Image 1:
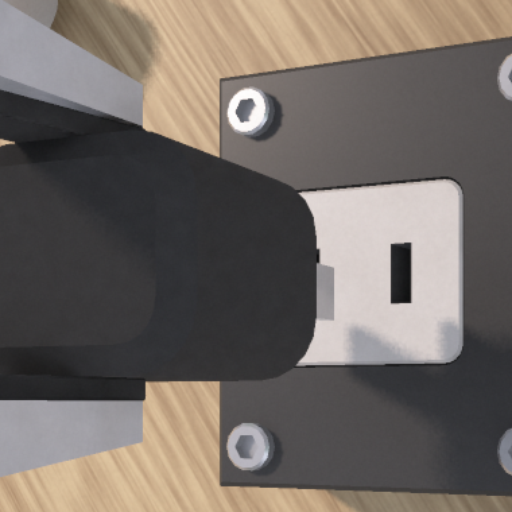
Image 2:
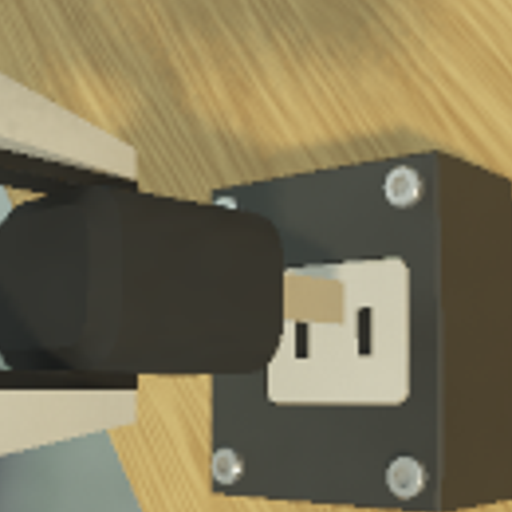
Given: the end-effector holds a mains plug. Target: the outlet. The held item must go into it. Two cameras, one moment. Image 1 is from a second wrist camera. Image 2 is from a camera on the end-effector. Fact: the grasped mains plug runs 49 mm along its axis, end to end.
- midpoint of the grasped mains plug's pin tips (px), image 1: (280, 296)
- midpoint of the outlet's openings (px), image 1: (354, 275)
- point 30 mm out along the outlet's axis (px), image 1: (244, 250)
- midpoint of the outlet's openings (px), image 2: (332, 333)
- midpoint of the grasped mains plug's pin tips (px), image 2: (308, 305)
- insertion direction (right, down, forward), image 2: [0.70, 0.00, 0.72]
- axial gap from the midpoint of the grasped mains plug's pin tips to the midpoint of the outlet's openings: 12.1 mm
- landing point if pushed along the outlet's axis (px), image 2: (355, 311)
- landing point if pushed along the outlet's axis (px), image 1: (322, 303)
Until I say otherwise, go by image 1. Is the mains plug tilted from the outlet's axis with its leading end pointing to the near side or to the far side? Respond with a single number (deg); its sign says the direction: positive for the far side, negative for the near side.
3
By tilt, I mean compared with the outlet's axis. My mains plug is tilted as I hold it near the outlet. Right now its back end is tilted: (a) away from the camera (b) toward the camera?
b
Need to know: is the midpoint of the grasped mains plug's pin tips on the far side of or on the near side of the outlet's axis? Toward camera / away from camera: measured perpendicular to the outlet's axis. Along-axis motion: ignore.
far side
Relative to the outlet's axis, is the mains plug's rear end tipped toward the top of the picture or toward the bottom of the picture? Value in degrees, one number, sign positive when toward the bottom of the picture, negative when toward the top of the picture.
-1
